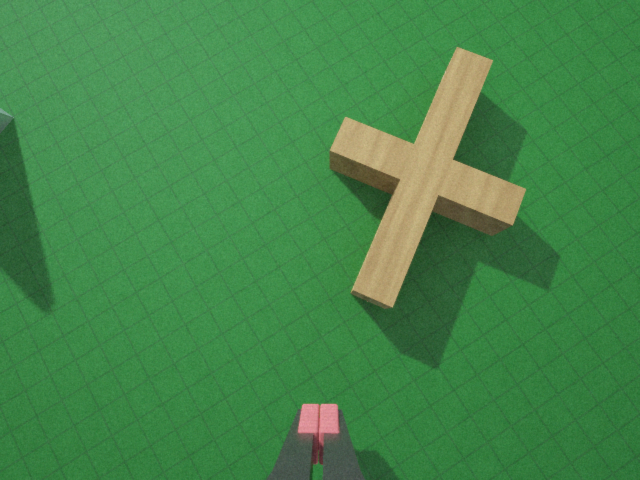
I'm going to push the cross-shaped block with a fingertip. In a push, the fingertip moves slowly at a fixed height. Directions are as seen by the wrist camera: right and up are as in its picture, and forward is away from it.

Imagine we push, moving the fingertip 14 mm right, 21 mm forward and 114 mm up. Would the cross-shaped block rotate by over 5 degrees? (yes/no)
yes

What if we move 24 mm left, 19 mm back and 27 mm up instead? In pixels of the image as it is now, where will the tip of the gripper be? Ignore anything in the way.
[235, 352]
